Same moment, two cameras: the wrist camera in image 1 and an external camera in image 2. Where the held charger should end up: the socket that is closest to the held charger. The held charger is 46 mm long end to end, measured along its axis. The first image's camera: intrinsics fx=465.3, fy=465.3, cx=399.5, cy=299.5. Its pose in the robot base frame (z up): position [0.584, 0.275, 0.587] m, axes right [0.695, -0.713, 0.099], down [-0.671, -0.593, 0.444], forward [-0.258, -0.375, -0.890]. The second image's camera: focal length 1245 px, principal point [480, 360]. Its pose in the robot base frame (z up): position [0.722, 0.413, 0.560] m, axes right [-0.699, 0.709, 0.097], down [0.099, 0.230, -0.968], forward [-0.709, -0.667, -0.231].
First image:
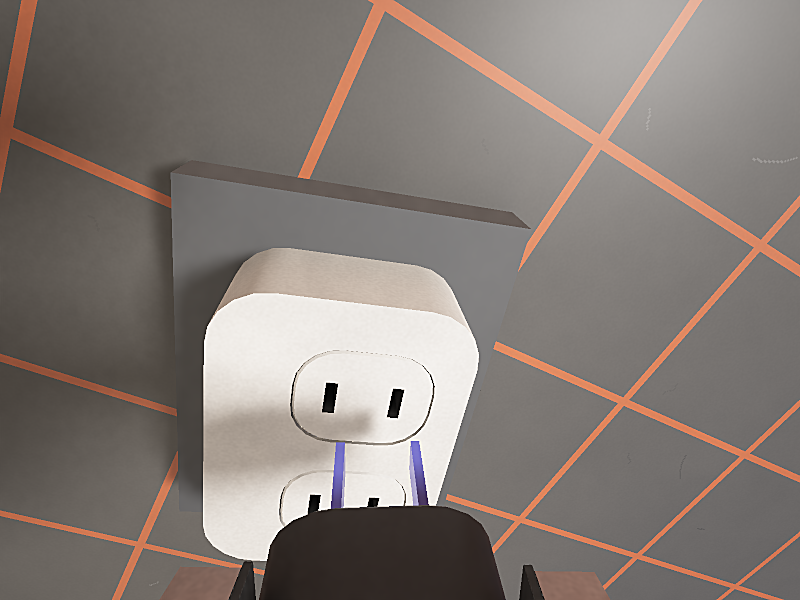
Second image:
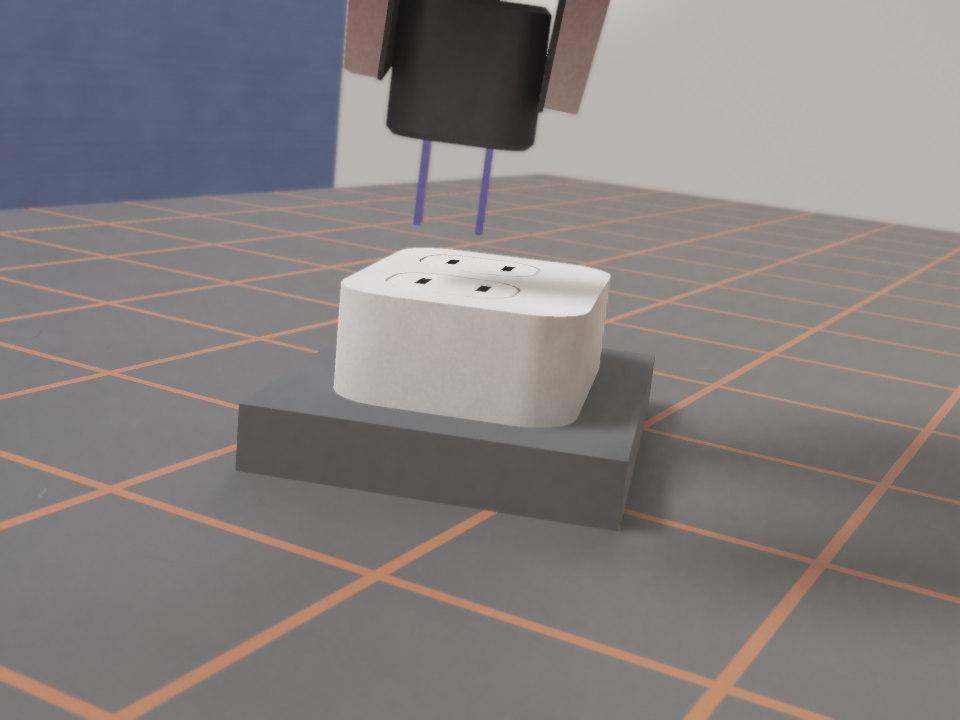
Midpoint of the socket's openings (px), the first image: [363, 400]
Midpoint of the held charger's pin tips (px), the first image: [377, 454]
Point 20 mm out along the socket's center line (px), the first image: [366, 483]
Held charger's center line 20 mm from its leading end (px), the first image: [381, 560]
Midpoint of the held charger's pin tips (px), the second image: [448, 228]
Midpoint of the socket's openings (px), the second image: [453, 284]
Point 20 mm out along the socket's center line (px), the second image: [462, 187]
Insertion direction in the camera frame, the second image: [-0.10, 0.97, 0.23]
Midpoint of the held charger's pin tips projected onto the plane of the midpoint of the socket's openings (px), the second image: [443, 281]
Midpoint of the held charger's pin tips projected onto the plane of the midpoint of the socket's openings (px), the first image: [374, 412]

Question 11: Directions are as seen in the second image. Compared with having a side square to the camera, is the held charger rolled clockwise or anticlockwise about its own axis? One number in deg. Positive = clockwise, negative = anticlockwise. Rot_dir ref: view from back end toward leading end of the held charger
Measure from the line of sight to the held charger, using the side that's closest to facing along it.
3

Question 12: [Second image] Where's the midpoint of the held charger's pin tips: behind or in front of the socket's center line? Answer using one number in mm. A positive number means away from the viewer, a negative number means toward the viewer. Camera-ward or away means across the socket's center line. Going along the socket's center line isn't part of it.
3.1

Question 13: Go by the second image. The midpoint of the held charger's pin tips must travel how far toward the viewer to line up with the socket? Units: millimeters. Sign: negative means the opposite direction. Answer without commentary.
3.1

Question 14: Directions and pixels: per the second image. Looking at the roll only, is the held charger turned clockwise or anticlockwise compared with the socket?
Anticlockwise

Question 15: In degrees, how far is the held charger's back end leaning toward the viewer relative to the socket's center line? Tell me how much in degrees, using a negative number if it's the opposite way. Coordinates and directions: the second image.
2

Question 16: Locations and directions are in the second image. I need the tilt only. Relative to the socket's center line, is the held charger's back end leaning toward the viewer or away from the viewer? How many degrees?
Toward, 2 degrees

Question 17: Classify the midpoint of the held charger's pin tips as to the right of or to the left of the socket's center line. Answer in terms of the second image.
Left

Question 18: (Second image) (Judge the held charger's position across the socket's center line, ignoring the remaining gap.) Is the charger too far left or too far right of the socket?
left

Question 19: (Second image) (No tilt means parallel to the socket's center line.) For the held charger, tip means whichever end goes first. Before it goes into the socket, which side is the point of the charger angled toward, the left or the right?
It's angled toward the left.

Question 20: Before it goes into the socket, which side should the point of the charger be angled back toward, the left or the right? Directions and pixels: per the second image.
It should be angled back toward the right.
